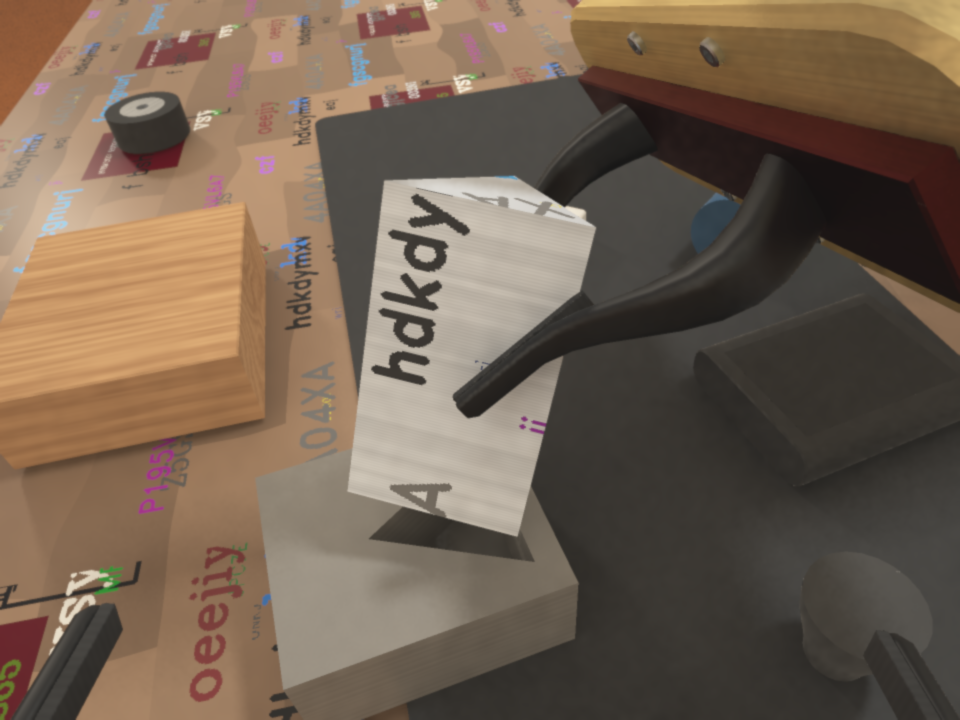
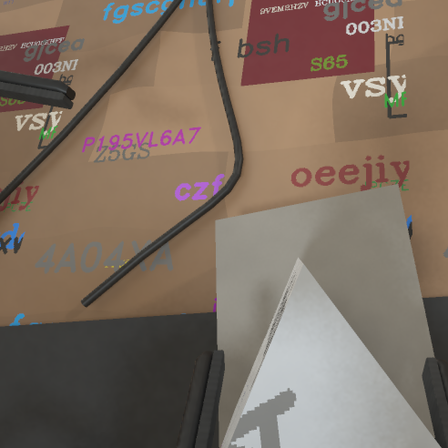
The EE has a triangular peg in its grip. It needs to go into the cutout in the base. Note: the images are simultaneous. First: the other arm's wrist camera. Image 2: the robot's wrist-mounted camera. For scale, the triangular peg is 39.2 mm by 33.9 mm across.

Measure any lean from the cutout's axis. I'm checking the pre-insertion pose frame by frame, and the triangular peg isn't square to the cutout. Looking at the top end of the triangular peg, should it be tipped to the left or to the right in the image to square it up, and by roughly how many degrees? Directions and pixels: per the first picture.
To the left, about 16.8°
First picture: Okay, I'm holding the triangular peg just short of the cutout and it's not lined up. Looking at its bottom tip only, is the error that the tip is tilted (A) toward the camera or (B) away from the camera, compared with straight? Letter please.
A
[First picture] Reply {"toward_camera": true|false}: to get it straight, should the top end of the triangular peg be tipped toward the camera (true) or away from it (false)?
{"toward_camera": true}
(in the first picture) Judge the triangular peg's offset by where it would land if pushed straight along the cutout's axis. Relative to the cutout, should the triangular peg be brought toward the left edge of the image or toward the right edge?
It should be brought toward the right edge.
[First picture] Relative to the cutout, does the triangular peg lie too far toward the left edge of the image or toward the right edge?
It lies too far toward the left edge.
